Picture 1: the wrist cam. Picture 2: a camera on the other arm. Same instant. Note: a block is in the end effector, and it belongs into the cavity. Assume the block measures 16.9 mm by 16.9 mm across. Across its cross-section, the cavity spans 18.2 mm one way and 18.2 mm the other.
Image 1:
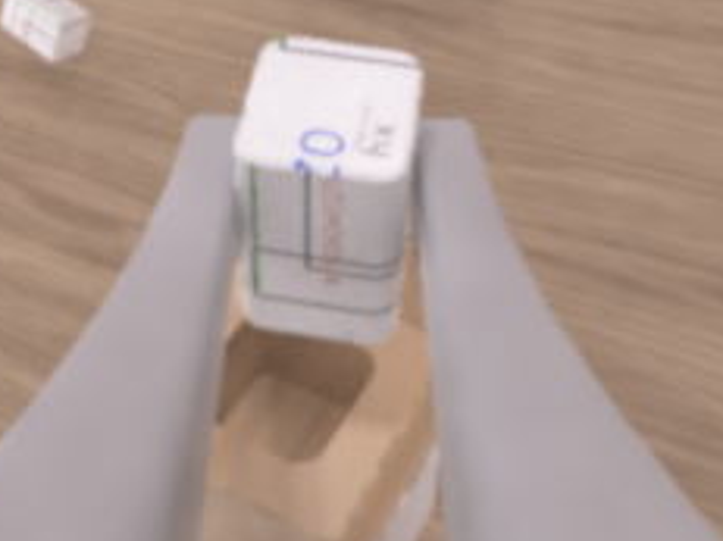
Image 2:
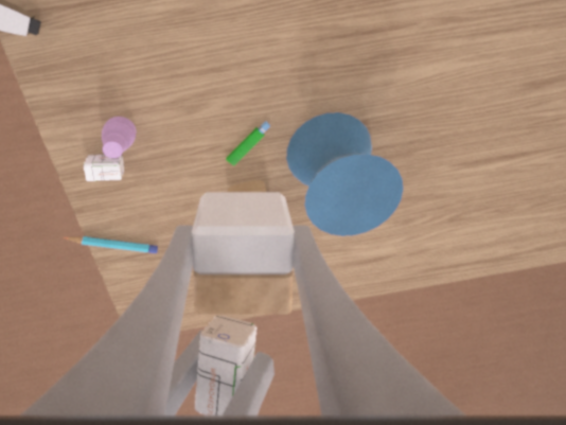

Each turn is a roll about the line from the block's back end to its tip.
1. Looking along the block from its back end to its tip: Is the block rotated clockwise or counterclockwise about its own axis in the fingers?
Clockwise
